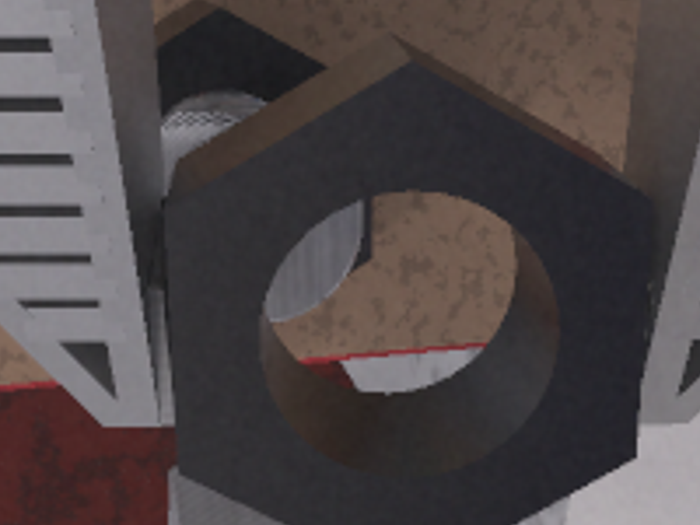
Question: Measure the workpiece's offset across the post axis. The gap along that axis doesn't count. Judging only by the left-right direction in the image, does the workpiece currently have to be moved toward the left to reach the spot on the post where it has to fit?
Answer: Yes
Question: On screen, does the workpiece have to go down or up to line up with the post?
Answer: Down
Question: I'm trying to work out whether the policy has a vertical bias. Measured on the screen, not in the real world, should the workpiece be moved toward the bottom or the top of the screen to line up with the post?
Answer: Bottom
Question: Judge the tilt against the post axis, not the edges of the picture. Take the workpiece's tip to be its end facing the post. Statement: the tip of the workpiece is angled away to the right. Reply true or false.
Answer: true
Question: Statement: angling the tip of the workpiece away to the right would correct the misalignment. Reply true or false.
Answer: false
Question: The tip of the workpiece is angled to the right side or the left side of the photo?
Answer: It is angled to the right side.
